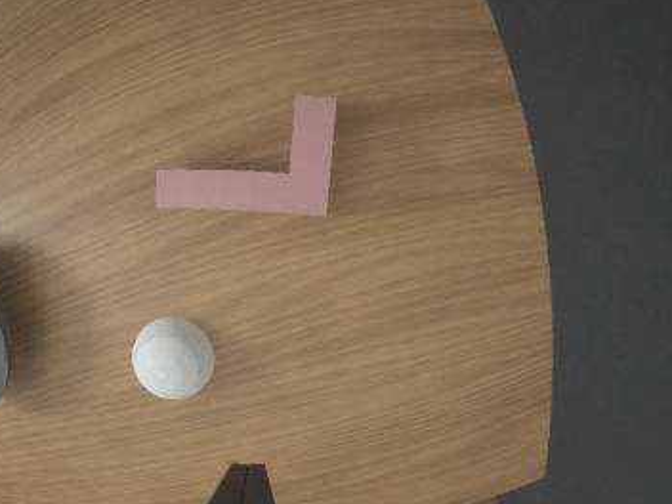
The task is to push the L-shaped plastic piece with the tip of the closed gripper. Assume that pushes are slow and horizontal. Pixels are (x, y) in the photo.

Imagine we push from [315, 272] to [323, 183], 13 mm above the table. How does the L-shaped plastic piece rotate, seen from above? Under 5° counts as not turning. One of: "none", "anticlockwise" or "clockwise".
anticlockwise
